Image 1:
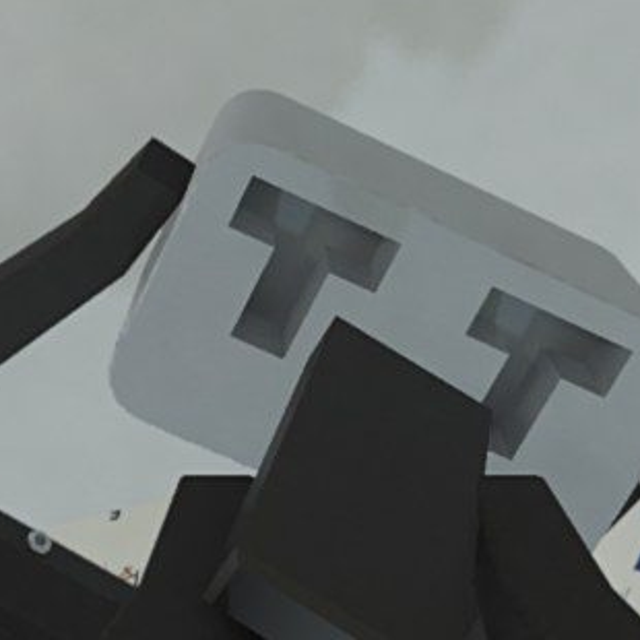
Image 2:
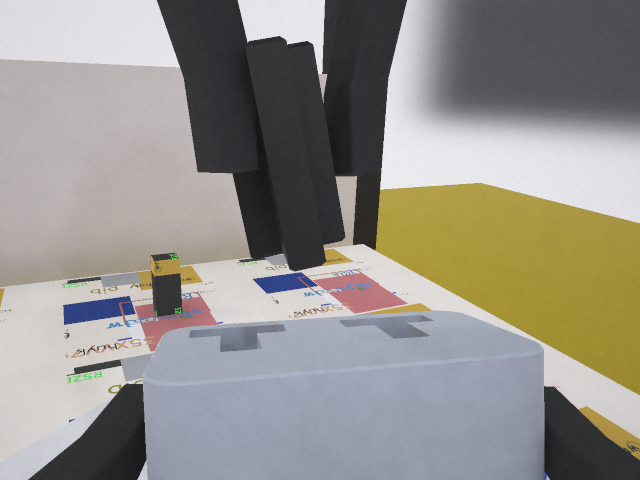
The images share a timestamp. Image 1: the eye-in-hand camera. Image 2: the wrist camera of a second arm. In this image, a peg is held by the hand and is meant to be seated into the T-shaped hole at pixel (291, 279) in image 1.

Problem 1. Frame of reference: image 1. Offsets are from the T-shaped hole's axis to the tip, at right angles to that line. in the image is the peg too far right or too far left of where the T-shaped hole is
too far right
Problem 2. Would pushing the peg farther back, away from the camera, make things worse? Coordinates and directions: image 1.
Yes
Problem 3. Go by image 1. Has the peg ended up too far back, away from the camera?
Yes
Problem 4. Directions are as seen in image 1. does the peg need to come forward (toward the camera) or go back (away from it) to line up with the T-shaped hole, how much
forward, 11.7 mm
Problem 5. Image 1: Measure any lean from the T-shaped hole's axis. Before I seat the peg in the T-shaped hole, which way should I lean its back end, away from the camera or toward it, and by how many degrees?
Toward the camera, by 3.6 degrees.
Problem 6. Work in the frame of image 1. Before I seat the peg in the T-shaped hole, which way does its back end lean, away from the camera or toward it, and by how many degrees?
Away from the camera, by 3.6 degrees.
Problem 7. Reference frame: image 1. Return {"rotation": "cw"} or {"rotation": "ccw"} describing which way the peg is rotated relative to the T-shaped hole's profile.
{"rotation": "cw"}
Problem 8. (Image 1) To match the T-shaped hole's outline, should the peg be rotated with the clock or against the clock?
against
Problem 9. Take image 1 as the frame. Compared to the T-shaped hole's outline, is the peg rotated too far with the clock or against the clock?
with
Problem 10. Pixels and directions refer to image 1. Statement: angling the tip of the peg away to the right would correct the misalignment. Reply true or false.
false
